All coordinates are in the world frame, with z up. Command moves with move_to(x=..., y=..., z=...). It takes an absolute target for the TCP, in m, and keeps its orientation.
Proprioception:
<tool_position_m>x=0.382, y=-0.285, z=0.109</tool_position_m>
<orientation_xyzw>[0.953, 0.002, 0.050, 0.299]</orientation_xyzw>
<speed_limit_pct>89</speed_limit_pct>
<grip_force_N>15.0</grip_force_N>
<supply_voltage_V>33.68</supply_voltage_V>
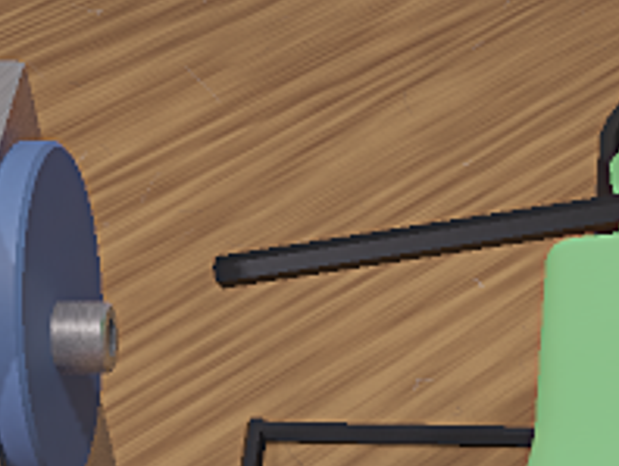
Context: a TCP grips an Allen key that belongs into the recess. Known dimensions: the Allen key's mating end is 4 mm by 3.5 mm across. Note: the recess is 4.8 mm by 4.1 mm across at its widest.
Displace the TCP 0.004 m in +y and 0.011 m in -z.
move_to(x=0.382, y=-0.281, z=0.098)
